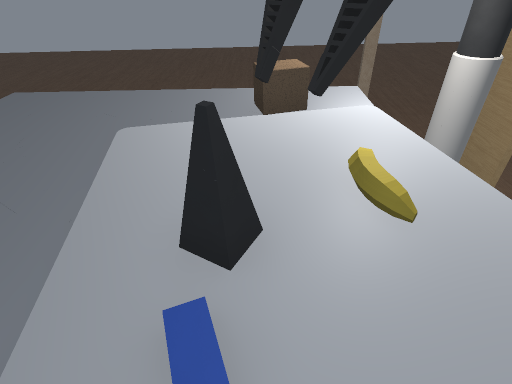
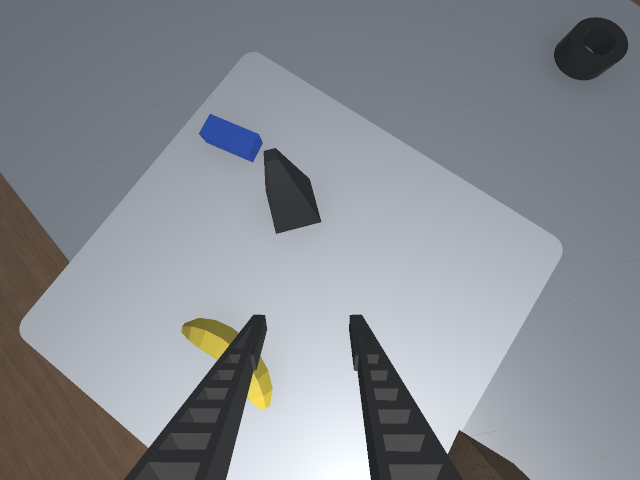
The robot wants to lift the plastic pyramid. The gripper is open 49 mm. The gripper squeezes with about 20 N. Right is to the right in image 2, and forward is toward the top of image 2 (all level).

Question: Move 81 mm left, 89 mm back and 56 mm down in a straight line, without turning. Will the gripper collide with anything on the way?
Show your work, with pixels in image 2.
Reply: Path of the gripper's tip: (307, 321) to (206, 429)
Height above the table: 89 mm to 33 mm
Nothing is in the way.
Answer: No.
